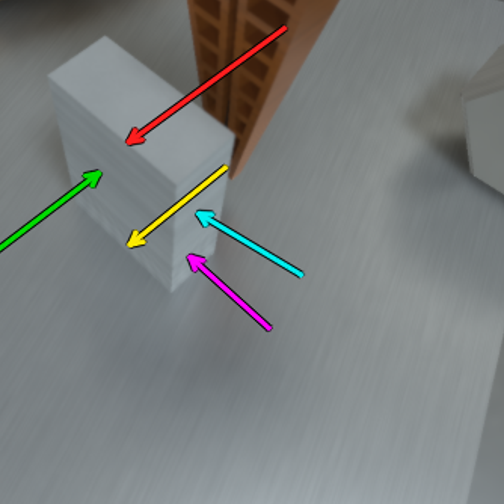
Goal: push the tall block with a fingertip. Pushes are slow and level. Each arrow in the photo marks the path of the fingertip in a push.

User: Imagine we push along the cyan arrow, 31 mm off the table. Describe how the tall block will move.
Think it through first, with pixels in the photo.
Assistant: The push goes from (300, 274) to (198, 213).
In the photo, it goes mostly left.
The center of mass is at (140, 174). Projected to the push's height, it's at (141, 178).
The push's line passes through the center of mass.
Pushing left, through the center of mass, slides it with almost no turn.
Answer: It slides along with almost no turn.
